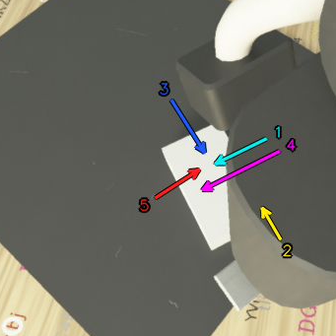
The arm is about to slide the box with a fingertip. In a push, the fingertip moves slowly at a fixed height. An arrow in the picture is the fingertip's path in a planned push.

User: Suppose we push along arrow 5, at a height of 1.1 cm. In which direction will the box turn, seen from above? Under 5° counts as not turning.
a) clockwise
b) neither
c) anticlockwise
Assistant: a
